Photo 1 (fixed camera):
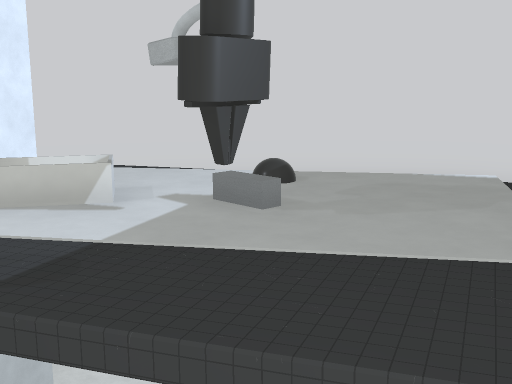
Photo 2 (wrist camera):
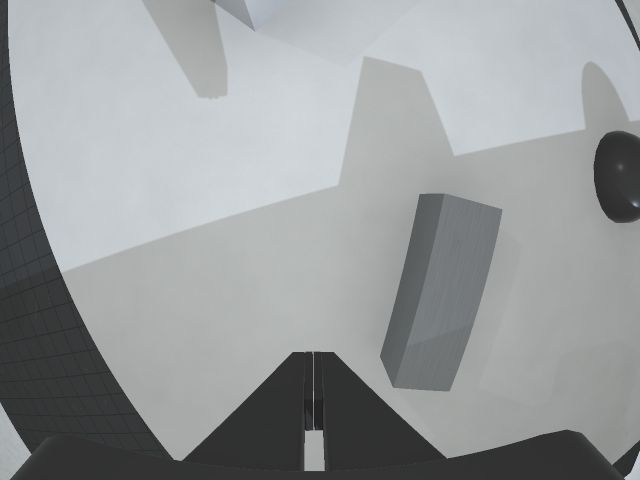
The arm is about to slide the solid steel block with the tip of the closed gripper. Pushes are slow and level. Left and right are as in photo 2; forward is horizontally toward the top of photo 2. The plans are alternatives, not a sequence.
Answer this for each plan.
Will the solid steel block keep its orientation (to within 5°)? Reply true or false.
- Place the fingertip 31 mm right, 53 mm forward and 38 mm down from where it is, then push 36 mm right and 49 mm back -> false
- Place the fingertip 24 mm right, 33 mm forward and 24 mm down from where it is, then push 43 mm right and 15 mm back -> false
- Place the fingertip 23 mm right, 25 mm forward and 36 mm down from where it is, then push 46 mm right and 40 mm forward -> false
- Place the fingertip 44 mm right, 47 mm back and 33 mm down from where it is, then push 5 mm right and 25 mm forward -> true
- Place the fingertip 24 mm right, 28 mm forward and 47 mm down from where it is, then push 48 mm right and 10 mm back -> false
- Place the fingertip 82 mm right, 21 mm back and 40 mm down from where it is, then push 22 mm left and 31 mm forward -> false
